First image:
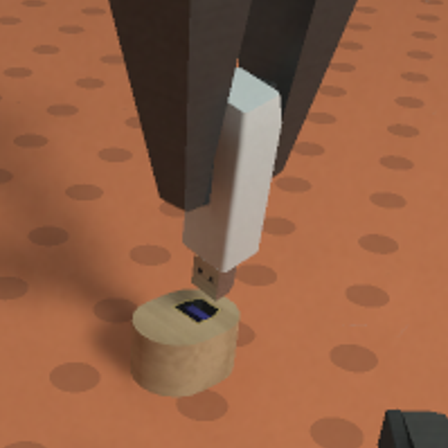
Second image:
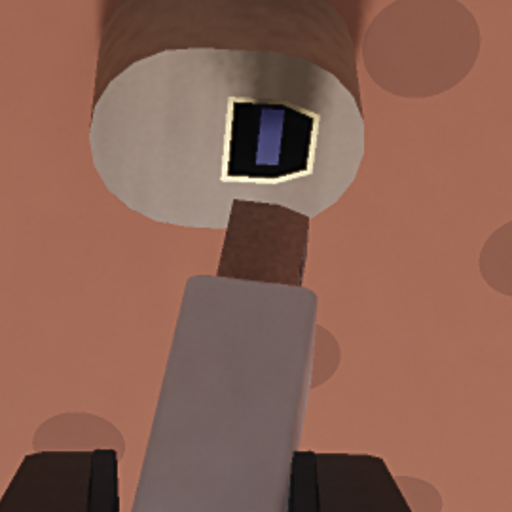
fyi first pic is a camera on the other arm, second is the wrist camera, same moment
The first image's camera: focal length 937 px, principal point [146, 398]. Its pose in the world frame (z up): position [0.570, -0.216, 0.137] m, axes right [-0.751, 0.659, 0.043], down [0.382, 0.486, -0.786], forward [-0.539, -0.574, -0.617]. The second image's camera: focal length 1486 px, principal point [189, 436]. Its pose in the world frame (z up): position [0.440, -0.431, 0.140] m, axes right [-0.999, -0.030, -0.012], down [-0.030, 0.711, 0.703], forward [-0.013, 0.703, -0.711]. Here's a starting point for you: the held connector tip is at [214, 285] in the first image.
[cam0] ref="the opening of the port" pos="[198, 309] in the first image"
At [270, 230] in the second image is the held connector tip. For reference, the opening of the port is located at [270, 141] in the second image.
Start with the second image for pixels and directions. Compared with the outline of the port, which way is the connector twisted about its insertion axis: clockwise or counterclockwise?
It's twisted counterclockwise.

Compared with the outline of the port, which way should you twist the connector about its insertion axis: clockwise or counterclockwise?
Twist it clockwise.

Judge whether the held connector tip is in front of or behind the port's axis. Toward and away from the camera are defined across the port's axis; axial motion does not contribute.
Behind

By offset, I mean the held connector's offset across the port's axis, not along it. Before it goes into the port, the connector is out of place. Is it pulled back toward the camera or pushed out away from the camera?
Pushed out

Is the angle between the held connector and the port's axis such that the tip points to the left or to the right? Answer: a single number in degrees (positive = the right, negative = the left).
+10.3

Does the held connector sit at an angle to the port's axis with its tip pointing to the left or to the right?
Right

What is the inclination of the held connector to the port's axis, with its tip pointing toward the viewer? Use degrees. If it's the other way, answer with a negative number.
+9.7

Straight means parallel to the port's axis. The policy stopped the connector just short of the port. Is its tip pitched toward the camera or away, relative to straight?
Its tip is pitched toward the camera.
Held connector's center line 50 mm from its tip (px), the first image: [240, 100]
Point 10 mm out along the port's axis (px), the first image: [201, 273]
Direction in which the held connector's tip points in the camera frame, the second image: [0.18, -0.81, 0.56]
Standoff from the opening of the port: 0.009 m
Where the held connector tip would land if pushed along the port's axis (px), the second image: [268, 178]
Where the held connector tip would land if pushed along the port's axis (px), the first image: [211, 317]

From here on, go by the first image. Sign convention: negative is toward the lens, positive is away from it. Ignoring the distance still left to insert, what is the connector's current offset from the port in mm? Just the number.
-3

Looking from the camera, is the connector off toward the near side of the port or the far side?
Near side

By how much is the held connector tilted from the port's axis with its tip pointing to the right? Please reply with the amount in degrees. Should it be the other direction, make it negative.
-1.5
